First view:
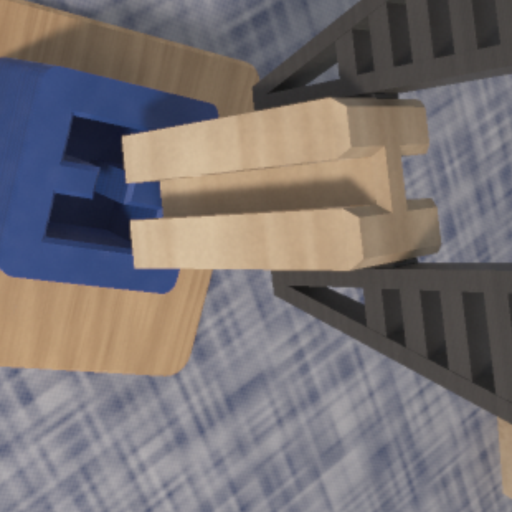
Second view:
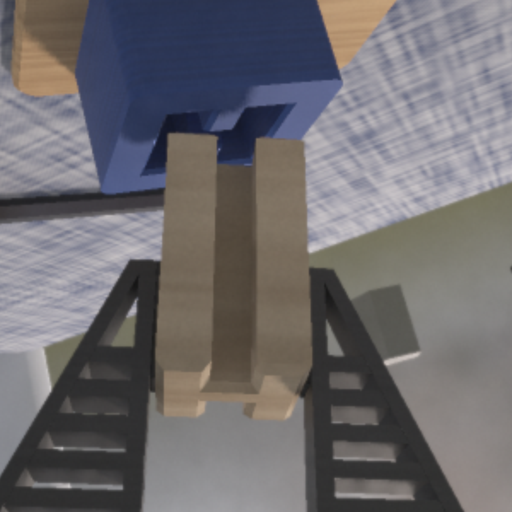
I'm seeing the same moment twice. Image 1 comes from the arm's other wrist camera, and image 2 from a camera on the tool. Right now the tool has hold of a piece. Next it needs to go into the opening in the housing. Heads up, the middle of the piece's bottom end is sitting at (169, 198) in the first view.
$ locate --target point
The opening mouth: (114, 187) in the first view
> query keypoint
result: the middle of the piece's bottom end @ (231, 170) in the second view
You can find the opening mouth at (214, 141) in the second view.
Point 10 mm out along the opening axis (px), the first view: (146, 200)

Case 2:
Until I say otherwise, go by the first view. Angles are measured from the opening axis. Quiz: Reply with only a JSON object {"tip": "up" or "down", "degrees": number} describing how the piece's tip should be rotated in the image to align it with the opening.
{"tip": "up", "degrees": 19}

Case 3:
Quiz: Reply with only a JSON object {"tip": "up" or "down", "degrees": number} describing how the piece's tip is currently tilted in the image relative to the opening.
{"tip": "down", "degrees": 19}

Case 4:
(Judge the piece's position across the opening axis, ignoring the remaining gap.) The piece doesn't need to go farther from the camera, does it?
No, it doesn't.

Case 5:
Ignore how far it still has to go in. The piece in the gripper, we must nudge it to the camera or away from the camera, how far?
To the camera, 5.3 mm.
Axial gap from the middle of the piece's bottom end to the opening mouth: 8.1 mm
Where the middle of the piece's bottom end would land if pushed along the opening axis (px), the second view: (219, 125)
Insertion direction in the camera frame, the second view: [-0.24, -0.94, 0.23]

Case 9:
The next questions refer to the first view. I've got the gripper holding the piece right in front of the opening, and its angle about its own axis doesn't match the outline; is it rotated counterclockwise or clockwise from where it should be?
It's rotated 11° counterclockwise from where it should be.

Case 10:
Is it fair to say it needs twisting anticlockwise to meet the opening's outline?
No
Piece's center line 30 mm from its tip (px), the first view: (334, 184)
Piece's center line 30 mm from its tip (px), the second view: (229, 341)

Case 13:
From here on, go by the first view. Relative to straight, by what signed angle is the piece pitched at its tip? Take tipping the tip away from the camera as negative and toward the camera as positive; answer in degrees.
+6°

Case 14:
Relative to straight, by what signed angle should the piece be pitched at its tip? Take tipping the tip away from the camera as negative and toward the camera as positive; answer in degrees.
-6°
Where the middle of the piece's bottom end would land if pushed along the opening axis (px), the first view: (142, 187)
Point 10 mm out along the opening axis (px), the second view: (228, 195)

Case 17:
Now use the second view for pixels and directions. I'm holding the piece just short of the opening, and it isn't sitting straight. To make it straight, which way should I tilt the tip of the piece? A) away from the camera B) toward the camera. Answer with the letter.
B

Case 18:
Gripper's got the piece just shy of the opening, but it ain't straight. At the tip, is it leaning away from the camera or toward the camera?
Away
